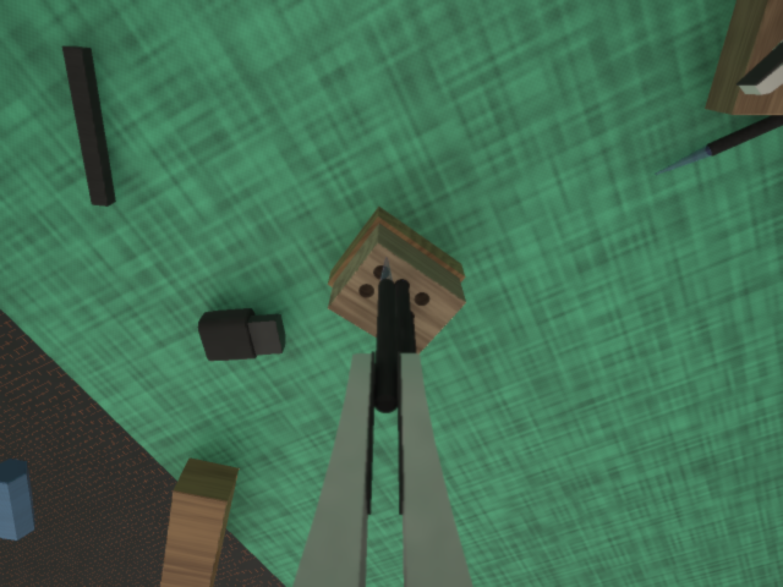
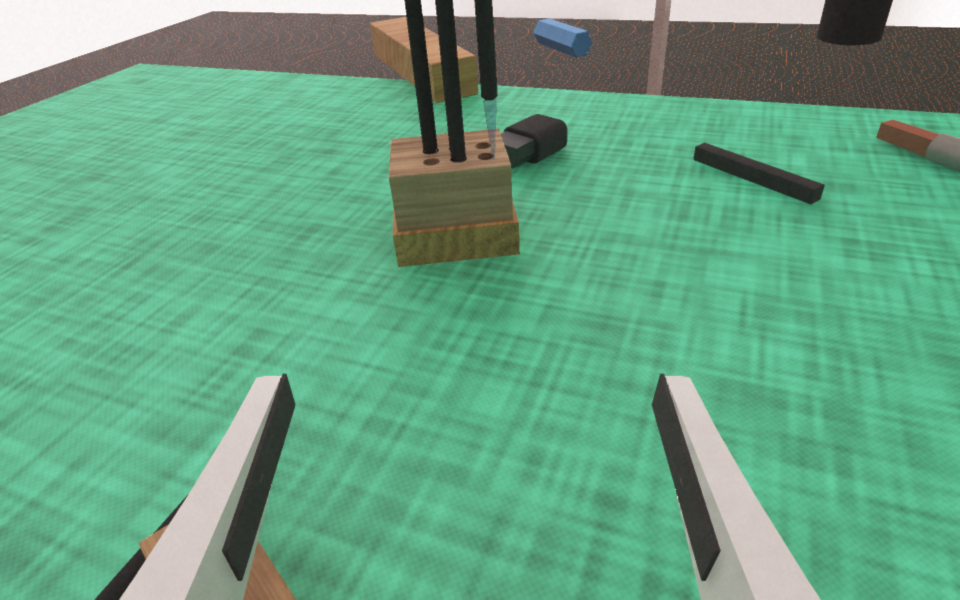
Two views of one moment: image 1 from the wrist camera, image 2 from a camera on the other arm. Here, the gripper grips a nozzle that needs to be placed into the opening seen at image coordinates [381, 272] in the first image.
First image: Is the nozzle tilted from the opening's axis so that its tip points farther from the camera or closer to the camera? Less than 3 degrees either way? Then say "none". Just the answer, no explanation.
none
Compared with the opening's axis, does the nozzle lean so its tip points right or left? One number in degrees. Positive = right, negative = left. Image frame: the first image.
0
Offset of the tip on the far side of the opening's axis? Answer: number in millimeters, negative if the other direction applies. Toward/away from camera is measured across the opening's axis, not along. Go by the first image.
-7.4
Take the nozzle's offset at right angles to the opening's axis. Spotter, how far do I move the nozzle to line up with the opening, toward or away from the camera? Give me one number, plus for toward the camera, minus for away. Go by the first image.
-7.4 mm
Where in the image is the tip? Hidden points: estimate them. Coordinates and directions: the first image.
(386, 258)
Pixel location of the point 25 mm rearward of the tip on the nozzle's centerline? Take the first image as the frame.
(386, 286)
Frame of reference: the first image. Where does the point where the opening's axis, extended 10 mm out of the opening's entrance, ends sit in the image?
(380, 283)
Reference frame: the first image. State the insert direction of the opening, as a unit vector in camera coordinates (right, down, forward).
[0.00, -0.47, 0.88]
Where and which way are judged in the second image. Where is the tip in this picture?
(493, 158)
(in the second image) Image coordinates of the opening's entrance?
(485, 156)
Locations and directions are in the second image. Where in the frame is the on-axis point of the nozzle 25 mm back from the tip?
(489, 93)
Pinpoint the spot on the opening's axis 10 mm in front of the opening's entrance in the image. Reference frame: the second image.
(484, 132)
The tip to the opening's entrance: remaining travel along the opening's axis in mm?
1.9 mm
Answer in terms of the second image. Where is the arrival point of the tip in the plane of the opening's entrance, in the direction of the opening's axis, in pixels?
(493, 163)
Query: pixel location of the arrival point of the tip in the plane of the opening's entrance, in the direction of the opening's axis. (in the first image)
(386, 256)
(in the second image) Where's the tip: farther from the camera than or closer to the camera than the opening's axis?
closer
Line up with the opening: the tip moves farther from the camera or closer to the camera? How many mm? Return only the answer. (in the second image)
7.0 mm farther
